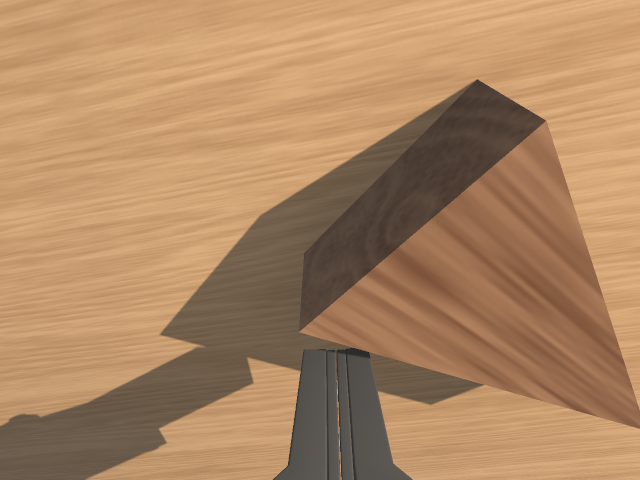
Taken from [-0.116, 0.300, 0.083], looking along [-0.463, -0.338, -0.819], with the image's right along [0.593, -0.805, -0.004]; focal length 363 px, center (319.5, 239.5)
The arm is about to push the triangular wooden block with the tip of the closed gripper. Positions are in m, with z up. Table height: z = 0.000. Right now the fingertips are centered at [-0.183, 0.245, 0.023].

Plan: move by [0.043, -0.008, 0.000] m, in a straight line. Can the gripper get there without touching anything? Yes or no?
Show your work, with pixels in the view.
Path of the gripper's tip: [336, 374] to [483, 295]
Height above the table: 0.023 m to 0.023 m
After 0.006 m, a finger hits the triangular wooden block at [395, 358].
Answer: No

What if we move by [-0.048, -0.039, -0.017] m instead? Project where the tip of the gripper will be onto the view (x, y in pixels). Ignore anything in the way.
[337, 428]

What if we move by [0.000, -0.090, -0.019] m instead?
[514, 414]

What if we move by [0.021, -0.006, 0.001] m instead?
[410, 346]

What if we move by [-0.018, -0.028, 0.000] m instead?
[372, 433]

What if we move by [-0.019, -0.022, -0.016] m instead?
[349, 384]

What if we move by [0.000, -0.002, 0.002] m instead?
[342, 384]
